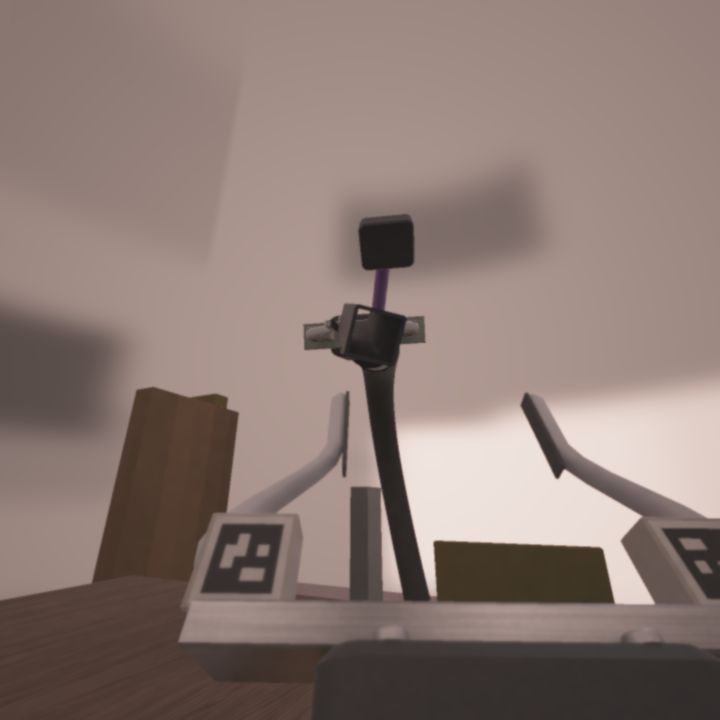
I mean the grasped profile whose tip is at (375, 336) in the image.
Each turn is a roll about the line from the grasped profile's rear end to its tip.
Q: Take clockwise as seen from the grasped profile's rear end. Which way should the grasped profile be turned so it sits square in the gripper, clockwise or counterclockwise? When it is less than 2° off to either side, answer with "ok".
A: clockwise
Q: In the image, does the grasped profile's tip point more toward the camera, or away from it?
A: toward
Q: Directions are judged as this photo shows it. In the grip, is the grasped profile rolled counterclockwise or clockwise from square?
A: clockwise
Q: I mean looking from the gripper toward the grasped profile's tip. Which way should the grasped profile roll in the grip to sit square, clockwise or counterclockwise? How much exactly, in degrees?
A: clockwise, 18°
